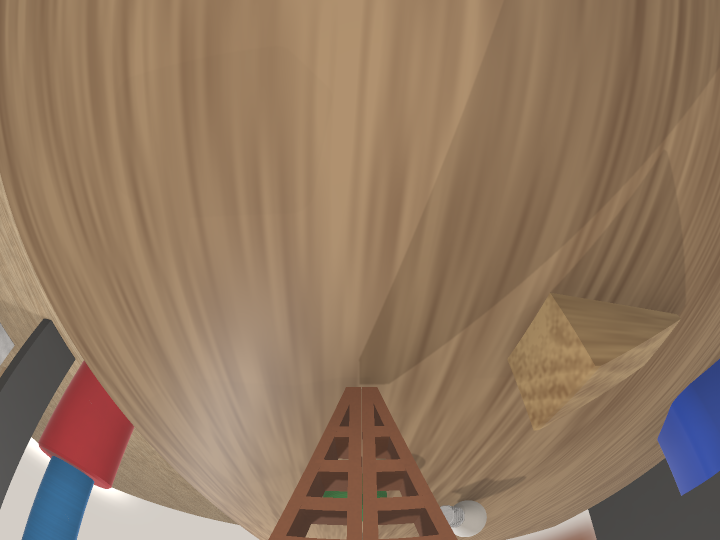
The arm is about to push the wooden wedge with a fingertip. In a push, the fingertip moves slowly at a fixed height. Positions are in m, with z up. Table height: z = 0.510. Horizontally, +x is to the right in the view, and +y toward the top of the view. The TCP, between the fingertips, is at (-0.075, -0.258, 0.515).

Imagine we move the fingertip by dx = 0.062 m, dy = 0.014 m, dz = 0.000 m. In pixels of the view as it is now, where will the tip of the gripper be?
(547, 360)

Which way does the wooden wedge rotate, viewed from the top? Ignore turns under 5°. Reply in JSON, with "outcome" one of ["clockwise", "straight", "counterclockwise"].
{"outcome": "straight"}

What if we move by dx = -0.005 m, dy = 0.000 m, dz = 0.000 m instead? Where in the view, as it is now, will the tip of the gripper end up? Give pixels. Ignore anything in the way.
(345, 398)
